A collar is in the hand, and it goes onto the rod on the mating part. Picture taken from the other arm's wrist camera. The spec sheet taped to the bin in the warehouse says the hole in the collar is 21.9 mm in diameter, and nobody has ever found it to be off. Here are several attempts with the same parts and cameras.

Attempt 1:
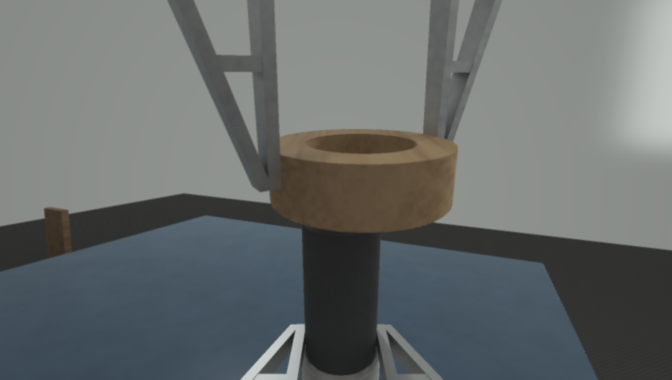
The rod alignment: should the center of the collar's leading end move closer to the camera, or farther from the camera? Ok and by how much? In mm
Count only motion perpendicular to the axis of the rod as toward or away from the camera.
3.6 mm farther

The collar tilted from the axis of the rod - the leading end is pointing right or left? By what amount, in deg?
0 degrees

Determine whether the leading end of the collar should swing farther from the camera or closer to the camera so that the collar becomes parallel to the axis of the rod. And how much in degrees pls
0 degrees
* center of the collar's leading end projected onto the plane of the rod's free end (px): (359, 225)

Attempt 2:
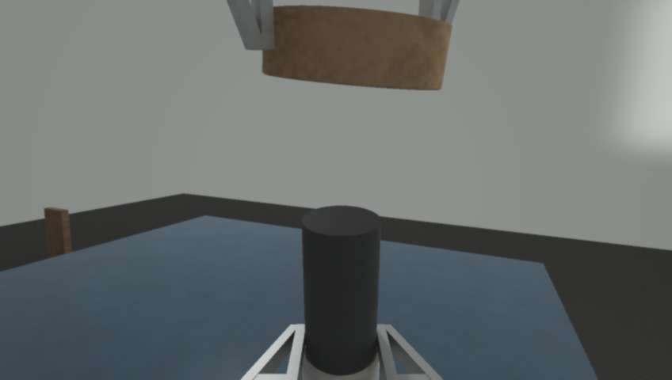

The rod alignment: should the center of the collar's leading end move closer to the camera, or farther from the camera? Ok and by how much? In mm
4.3 mm closer

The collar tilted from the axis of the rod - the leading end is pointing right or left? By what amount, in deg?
5 degrees left

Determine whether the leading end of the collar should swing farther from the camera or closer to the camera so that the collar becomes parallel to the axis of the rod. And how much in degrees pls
2 degrees closer
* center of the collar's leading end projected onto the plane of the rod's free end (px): (349, 212)

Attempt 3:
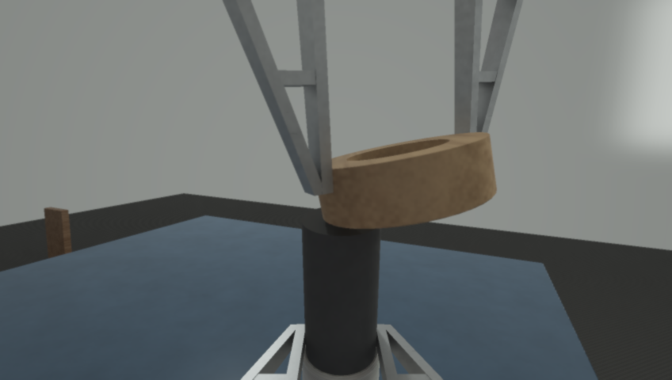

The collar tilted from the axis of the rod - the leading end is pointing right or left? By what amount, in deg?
12 degrees right

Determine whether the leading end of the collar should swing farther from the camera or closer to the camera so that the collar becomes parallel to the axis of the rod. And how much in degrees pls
7 degrees farther
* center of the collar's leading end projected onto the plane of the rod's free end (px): (404, 220)

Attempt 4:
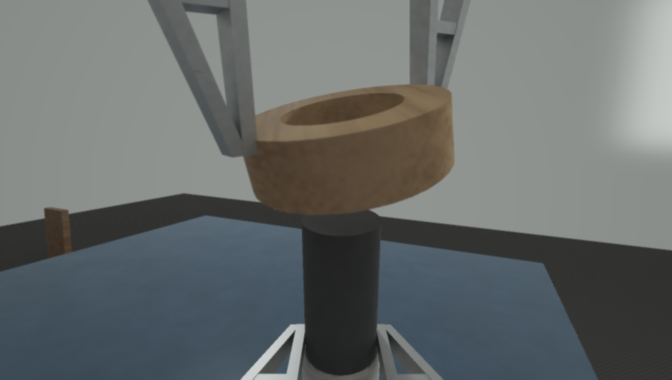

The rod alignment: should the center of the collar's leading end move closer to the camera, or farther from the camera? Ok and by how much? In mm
9.3 mm farther

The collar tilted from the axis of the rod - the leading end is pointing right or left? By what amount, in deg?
10 degrees right

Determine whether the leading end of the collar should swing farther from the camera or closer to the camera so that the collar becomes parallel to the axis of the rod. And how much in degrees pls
6 degrees closer
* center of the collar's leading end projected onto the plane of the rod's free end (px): (350, 237)

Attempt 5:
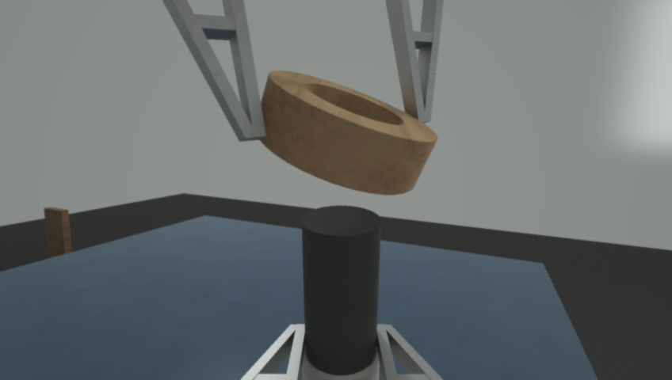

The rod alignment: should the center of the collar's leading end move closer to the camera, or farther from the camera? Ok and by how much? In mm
3.5 mm closer

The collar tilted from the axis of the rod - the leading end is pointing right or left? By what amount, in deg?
20 degrees left

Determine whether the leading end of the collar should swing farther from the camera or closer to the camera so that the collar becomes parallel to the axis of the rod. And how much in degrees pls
7 degrees closer
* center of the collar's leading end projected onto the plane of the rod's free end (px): (336, 213)

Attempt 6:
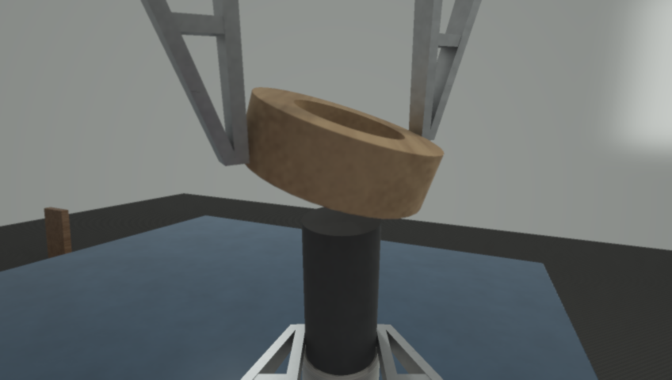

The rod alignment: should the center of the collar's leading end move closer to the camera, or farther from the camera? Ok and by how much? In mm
5.8 mm farther

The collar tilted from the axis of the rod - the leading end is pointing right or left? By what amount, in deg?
18 degrees left

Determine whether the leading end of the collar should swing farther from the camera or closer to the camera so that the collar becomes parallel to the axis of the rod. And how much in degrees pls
2 degrees closer
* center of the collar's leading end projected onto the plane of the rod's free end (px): (331, 229)

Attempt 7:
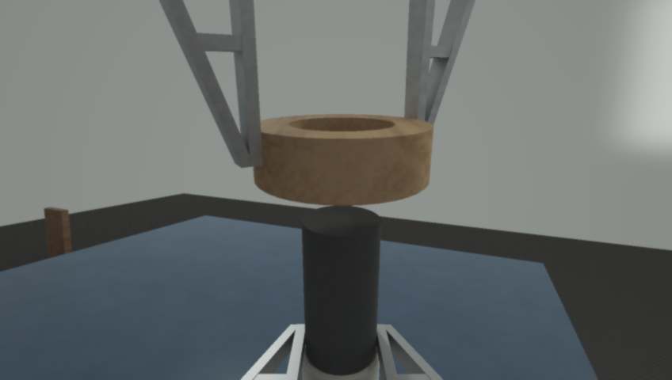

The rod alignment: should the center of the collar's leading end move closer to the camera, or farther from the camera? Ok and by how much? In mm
0.0 mm

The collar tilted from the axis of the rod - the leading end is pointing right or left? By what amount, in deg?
0 degrees

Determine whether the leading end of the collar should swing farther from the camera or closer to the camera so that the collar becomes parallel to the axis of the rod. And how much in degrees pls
0 degrees
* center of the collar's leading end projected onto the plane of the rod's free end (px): (341, 219)

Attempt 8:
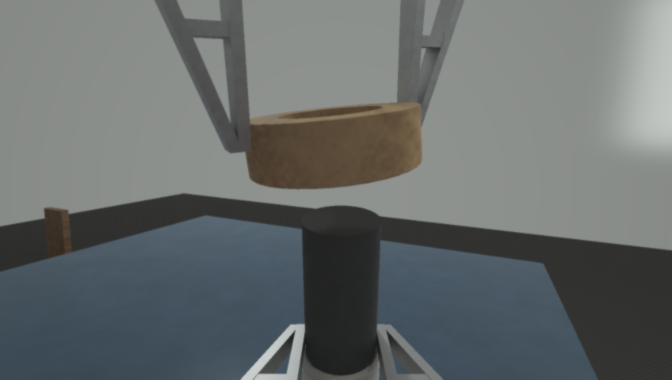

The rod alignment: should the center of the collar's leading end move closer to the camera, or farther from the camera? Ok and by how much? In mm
1.4 mm closer

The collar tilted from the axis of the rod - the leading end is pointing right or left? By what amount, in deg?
6 degrees right

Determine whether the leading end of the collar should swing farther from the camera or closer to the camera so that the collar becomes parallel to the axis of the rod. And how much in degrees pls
2 degrees farther
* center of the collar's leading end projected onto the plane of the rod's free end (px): (335, 216)
